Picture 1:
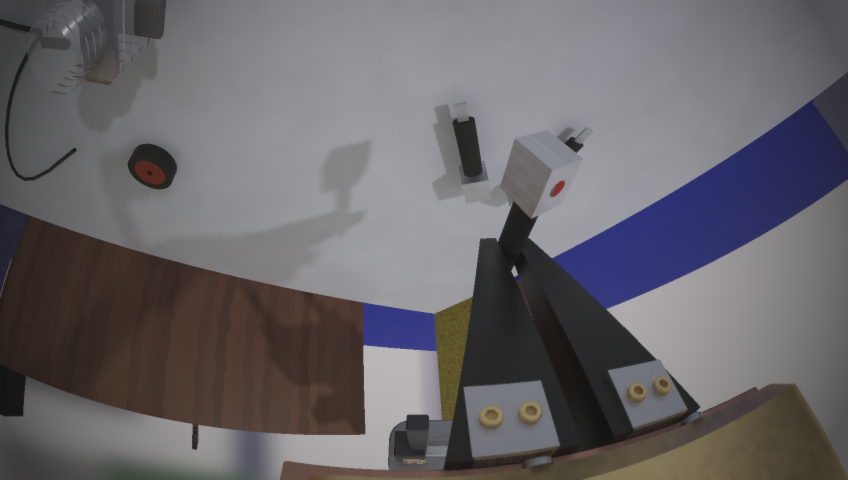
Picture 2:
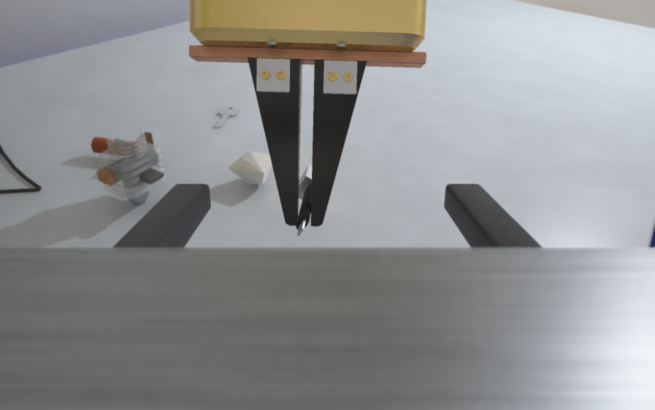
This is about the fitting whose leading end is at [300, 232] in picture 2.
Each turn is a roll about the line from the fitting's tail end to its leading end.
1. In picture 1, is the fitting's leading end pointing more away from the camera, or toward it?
away

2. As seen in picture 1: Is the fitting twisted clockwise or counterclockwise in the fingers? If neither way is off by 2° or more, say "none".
counterclockwise

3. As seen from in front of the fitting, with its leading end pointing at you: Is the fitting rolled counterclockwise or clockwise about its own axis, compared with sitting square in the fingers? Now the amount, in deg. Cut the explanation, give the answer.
30° clockwise

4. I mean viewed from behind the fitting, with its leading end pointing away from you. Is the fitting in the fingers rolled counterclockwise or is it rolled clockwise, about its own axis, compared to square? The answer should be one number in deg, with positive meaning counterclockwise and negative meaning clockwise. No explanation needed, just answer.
30
